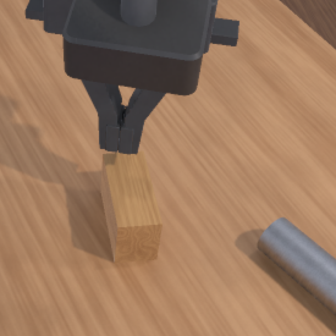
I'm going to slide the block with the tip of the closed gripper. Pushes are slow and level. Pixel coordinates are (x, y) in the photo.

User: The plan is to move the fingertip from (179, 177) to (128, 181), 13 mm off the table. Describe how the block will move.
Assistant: It slides, and turns counterclockwise by about 35° (seen from above).
